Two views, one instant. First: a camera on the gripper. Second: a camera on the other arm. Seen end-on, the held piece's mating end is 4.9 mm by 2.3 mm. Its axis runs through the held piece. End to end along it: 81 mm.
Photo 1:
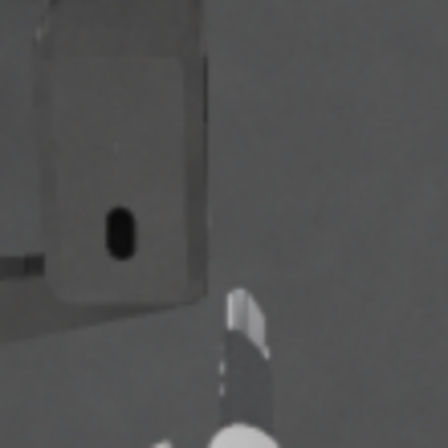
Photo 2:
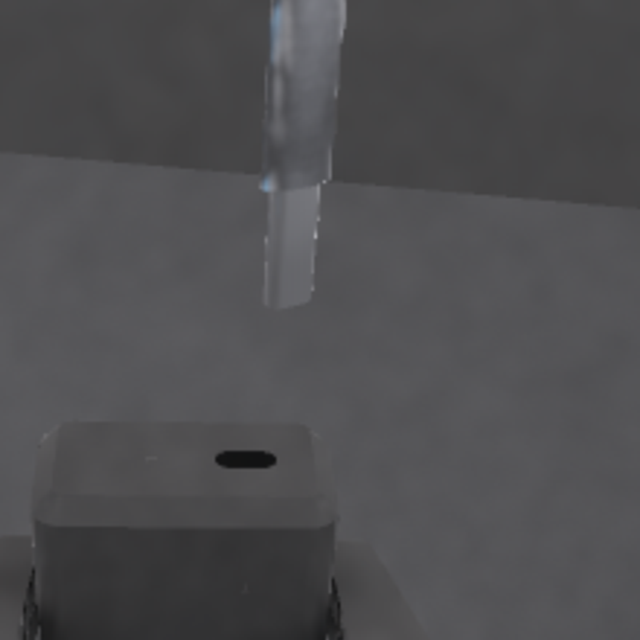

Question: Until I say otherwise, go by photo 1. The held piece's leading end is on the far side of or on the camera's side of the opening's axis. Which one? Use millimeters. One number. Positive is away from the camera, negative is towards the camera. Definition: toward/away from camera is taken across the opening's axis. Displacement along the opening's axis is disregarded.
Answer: +3.0
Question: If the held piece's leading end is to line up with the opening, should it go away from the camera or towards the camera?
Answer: towards
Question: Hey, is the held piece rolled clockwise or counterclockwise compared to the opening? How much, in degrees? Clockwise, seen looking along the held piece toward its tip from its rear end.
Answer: counterclockwise, 29°
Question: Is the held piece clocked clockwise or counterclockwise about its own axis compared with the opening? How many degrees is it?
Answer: counterclockwise, 29°
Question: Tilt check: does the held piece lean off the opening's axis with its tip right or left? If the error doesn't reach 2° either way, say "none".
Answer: none
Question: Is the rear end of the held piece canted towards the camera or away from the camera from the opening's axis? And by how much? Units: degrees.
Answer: 0°
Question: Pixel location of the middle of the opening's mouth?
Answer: (120, 233)
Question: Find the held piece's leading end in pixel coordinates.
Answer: (246, 310)
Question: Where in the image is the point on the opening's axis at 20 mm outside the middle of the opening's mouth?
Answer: (110, 316)
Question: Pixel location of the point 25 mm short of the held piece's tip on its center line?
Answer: (247, 431)
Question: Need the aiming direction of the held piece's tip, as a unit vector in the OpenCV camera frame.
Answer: [-0.01, -0.59, 0.81]
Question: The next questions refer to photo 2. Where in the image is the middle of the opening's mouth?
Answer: (245, 459)
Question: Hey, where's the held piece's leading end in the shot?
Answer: (287, 301)
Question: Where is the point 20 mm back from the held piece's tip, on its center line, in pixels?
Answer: (302, 80)
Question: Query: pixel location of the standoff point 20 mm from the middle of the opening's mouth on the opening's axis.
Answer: (255, 249)
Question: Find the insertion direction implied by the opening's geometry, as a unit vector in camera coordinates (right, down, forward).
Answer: [-0.03, 0.77, 0.63]
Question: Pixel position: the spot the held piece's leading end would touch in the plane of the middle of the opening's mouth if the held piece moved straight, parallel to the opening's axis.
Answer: (281, 392)
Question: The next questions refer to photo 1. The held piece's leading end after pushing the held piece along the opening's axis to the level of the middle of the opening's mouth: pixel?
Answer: (245, 271)
